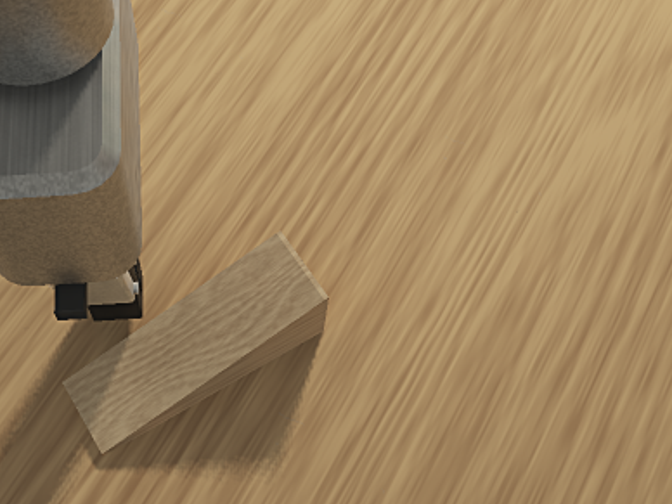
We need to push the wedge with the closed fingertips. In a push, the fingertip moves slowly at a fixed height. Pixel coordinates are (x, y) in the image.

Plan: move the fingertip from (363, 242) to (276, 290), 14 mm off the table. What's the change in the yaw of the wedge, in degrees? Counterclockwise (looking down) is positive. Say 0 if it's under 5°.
0
